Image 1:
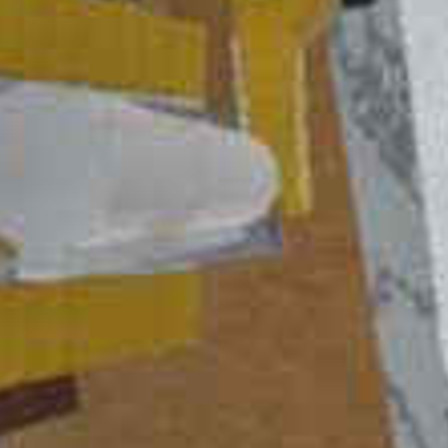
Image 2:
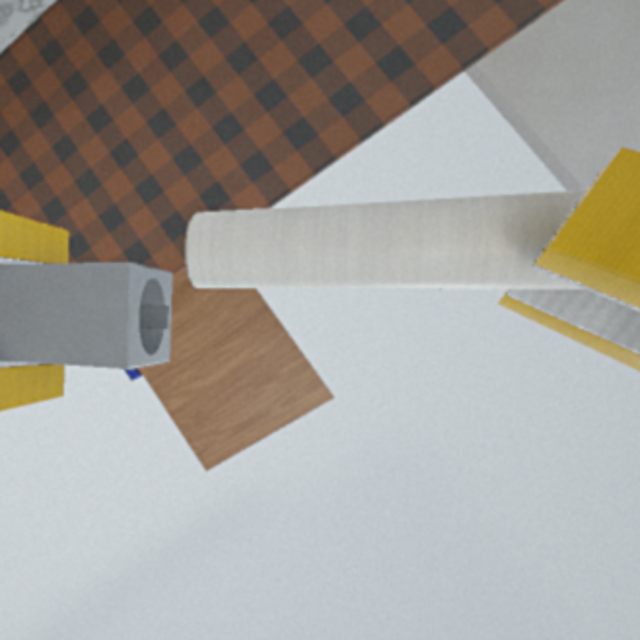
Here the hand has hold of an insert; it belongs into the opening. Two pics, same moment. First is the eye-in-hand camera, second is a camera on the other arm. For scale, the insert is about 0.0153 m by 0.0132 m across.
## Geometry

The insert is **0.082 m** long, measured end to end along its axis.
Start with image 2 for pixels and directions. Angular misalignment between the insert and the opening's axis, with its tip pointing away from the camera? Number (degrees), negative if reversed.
0
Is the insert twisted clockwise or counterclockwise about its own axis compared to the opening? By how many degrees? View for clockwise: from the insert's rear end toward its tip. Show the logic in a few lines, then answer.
Across its tip, its midline runs from (192, 283) to (198, 218)
Matched to the opening, that would run from (194, 284) to (196, 216)
So it's rolled about 10° clockwise
So: clockwise, 10°
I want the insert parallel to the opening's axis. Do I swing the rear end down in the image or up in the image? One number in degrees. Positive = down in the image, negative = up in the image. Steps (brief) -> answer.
Tip at (195, 250)
30 mm back along its center line: (387, 245)
If it were straight, that would be at (387, 245)
The difference has a component of 0.0 px down in the image
At about 6.56 px/mm, that's 0.0 / 6.56 = 0.0 mm
Its rear end leans asin(0.0 / 30) = 0° that way
So: 0
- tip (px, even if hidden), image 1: (234, 179)
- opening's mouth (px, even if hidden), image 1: (167, 192)
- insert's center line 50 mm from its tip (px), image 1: (145, 173)
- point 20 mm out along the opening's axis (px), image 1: (132, 192)
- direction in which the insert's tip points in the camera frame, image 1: [0.20, -0.01, 0.98]
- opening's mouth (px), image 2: (152, 316)
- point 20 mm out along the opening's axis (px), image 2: (265, 319)
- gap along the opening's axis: 7.6 mm
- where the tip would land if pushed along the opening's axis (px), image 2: (154, 251)
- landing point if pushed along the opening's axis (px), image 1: (243, 179)
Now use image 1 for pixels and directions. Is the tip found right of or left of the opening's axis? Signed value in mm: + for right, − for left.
11.8
